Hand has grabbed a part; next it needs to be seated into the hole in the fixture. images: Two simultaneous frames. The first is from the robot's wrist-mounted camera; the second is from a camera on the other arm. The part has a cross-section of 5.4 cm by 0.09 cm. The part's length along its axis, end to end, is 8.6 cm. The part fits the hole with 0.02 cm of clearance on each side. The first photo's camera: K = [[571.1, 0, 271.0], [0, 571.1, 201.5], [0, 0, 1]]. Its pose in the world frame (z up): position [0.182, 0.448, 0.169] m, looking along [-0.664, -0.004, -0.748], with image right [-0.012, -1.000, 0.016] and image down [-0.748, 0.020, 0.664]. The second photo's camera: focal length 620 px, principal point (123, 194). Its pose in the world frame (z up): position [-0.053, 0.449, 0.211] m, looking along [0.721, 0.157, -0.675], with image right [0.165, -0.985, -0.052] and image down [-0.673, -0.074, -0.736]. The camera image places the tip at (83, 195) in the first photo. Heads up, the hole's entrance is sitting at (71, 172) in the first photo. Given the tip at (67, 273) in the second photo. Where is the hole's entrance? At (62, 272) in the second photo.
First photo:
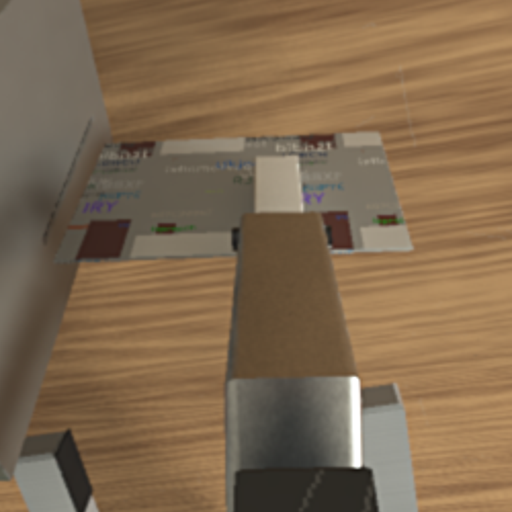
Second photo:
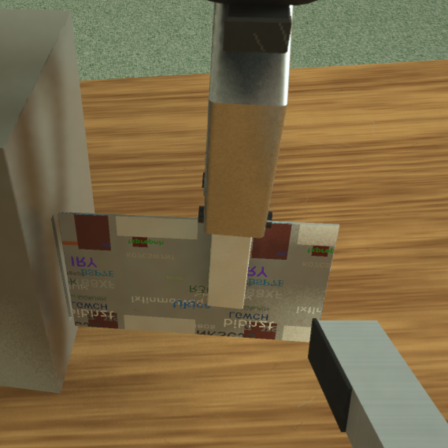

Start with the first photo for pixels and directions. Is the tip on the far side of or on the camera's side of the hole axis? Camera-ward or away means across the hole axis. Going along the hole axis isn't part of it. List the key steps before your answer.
The first photo: tip at (83, 195), hole at (71, 172)
The second photo: tip at (67, 273), hole at (62, 272)
Let g be the gap along the axis, d the offset away from the first photo's camera, and s the offset downward in the first photo
s ≈ 6.6 mm
In the first photo it looks 2.7 mm out along the axis: 0.95 g + 0.33 d - 0.01 s = 2.7
In the second photo it looks 0.1 mm across the axis (down is positive): 0.98 d + 0.2 s = 0.1
Solving: g = 3.3 mm, d = -1.2 mm
So: camera's side
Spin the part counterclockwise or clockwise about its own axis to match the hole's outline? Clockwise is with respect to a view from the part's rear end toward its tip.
counterclockwise
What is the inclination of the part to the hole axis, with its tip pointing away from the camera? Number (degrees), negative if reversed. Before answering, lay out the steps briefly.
If it were straight, the part would be seen about 72° from end-on
It's seen about 70° from end-on
Its rear end leans 72 - 70 = 2° towards the camera, so its tip points away from the camera
So: 2
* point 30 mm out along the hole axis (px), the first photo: (178, 169)
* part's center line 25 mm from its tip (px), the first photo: (172, 191)
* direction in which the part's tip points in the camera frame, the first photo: [-1.00, 0.04, 0.03]
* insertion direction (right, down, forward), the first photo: [-1.00, 0.02, 0.00]
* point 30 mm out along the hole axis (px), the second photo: (146, 280)
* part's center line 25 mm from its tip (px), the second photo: (139, 277)
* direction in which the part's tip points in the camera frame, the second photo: [-0.99, -0.04, 0.14]
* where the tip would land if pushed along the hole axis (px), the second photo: (57, 272)
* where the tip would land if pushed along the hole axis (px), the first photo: (70, 195)
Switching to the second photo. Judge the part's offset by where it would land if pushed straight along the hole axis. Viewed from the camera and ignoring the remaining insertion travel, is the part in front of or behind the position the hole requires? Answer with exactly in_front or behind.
in_front
